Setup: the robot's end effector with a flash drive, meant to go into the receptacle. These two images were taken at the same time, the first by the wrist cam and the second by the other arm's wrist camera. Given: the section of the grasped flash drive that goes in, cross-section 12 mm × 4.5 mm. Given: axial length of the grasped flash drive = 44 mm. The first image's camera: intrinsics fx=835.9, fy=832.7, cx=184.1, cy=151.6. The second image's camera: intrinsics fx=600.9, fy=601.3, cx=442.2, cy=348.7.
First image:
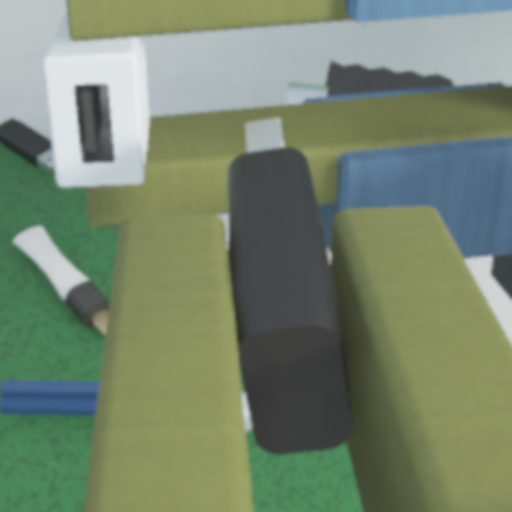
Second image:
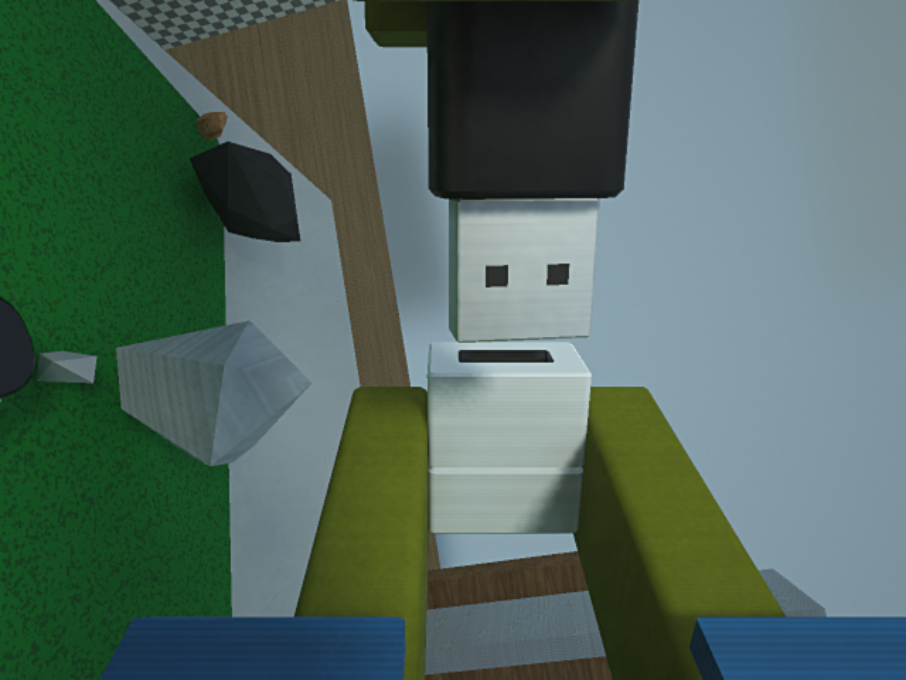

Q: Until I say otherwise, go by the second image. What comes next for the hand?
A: Swing the flash drive's rear end 2.5° closer to the camera, pivoting on its tip. Twist it 8.5° clockwise, as seen from its rear end. Move the flash drive 1.3 mm left and 24.0 mm farther from the camera. Then guide it straight in.

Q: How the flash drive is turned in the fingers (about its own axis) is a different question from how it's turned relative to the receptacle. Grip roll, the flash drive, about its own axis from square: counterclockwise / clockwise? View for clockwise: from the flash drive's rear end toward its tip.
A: counterclockwise

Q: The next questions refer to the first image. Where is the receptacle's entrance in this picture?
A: (94, 124)

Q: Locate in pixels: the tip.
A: (268, 160)

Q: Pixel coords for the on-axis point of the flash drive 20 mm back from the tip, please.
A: (278, 240)

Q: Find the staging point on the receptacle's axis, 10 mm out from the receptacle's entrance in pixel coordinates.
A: (87, 154)

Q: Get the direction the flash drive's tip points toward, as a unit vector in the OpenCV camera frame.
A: [0.04, -0.44, 0.90]

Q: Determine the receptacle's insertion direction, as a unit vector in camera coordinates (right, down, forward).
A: [-0.01, -0.43, 0.90]

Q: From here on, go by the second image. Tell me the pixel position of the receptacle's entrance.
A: (504, 356)

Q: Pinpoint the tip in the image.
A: (518, 334)

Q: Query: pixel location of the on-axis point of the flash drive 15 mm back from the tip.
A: (524, 159)

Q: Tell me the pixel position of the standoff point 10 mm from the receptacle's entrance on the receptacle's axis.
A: (507, 282)

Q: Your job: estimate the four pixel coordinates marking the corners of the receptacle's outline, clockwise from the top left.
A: (457, 350), (548, 350), (555, 362), (458, 362)

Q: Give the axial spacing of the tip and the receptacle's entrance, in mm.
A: 10.7

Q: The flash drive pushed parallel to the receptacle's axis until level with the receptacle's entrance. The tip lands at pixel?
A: (513, 441)

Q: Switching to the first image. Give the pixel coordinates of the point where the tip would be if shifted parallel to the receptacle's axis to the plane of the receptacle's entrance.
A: (261, 127)

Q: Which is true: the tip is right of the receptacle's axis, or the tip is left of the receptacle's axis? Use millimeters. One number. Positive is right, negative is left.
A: 24.0

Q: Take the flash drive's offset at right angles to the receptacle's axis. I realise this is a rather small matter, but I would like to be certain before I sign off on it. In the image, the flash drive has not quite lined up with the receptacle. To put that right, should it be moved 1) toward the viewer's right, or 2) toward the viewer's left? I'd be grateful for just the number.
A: 2

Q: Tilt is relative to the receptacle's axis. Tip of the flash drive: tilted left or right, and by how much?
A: Right by 2.6°
